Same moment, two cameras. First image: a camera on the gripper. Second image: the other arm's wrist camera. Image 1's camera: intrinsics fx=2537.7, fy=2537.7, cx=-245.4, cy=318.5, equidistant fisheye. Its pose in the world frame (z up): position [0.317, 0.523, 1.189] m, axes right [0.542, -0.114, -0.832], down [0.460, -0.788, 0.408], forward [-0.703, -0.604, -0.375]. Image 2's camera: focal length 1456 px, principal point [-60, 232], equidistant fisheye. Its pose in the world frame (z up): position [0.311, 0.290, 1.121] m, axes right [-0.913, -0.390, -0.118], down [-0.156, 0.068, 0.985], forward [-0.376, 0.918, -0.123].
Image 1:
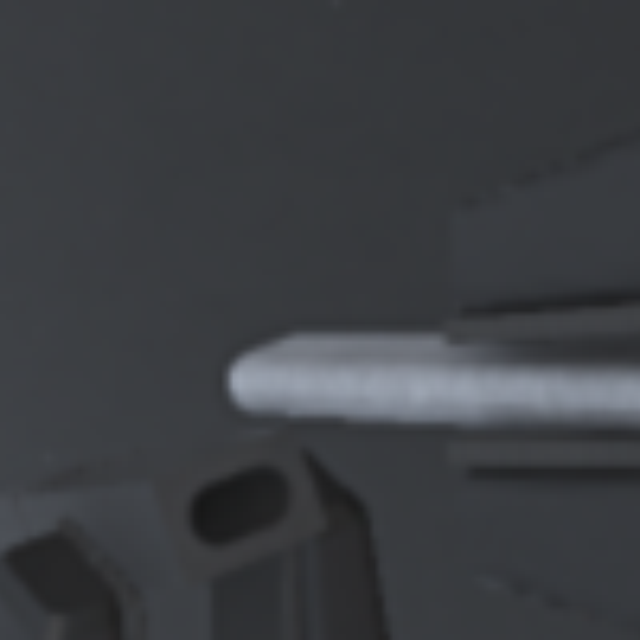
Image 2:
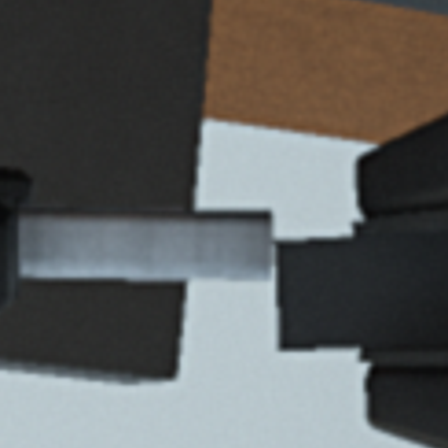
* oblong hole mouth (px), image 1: [240, 505]
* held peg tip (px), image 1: [278, 373]
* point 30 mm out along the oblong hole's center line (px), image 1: [459, 484]
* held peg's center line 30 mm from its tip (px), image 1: [550, 381]
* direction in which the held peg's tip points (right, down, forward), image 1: [-0.33, 0.00, 0.94]
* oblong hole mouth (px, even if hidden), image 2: [278, 295]
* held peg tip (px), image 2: [271, 245]
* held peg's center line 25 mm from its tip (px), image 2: [38, 241]
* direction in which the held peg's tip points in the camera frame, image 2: [0.99, 0.02, -0.17]
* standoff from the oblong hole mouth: 1.0 mm
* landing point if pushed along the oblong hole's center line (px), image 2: [280, 245]
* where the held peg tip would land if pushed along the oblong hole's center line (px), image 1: [272, 374]
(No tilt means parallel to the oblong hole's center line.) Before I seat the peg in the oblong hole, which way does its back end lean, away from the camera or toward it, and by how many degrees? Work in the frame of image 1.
Away from the camera, by 5.3 degrees.
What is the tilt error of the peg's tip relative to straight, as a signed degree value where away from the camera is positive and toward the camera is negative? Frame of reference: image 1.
-5.3°
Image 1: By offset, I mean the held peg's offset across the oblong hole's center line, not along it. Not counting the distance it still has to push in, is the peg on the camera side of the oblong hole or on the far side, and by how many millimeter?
On the far side, 3.7 mm.
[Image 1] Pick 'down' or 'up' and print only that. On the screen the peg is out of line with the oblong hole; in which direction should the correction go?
down
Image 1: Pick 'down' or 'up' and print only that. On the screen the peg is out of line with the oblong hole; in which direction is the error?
up
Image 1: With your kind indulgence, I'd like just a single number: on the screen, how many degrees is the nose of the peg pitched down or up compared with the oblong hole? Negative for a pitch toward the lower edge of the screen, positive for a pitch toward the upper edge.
+6.5°
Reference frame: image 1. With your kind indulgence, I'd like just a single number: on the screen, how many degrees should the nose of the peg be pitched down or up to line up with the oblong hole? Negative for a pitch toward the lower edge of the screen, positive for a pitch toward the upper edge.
-6.5°
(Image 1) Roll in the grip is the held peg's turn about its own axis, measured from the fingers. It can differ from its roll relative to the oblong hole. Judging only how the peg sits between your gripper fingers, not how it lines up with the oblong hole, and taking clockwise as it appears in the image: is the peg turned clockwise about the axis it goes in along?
No
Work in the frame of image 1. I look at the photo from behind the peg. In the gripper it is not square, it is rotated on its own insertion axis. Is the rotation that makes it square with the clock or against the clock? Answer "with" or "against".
with
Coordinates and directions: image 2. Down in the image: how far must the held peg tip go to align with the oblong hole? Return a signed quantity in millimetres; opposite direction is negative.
5.2
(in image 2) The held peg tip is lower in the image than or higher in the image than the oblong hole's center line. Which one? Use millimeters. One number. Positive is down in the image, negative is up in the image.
-5.2
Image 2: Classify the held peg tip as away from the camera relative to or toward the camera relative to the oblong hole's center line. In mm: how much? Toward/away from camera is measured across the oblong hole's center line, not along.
away, 7.4 mm
